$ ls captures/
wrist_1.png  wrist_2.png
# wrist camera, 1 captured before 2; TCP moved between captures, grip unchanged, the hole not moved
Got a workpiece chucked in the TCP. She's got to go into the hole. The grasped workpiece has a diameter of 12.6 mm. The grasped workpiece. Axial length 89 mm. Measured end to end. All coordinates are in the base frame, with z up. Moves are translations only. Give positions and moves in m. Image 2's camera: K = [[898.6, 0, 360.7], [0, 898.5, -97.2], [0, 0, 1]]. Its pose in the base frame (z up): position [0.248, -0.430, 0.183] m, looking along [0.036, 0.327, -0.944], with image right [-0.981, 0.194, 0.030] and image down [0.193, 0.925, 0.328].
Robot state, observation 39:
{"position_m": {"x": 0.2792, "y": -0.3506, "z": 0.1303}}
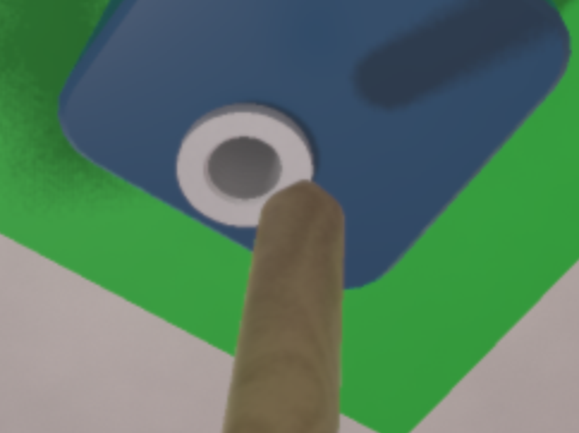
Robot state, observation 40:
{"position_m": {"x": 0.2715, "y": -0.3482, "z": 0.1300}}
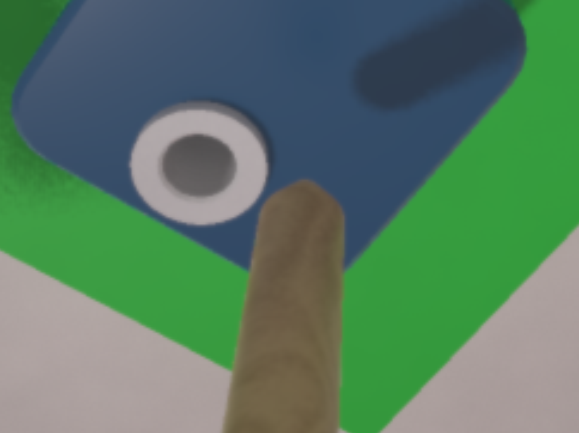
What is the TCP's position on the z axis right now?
0.1300 m
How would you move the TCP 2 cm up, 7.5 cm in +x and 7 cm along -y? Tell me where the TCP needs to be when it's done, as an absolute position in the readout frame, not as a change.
{"x": 0.3465, "y": -0.4182, "z": 0.1500}
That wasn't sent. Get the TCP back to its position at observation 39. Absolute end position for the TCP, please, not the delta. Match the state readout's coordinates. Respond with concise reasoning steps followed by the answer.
Now at {"x": 0.2715, "y": -0.3482, "z": 0.1300}
Move by {"x": 0.0077, "y": -0.0024, "z": 0.0003}
x: 0.2715 + 0.0077 = 0.2792
y: -0.3482 - 0.0024 = -0.3506
z: 0.1300 + 0.0003 = 0.1303
Final answer: {"x": 0.2792, "y": -0.3506, "z": 0.1303}
